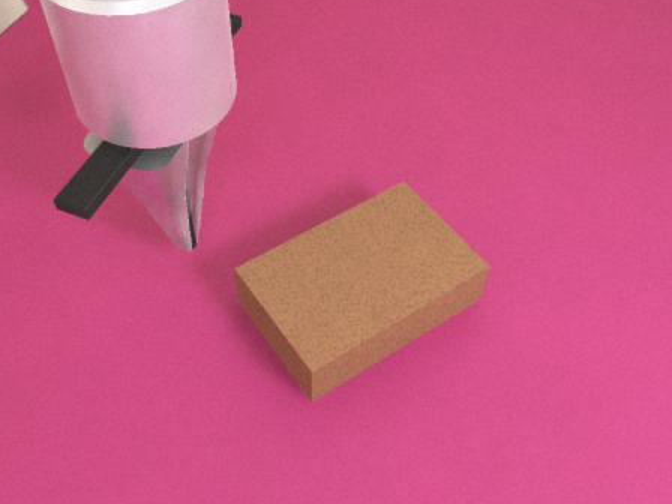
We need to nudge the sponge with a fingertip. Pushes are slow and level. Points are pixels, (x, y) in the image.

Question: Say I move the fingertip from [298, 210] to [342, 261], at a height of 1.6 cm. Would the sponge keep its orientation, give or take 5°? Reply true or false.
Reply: true
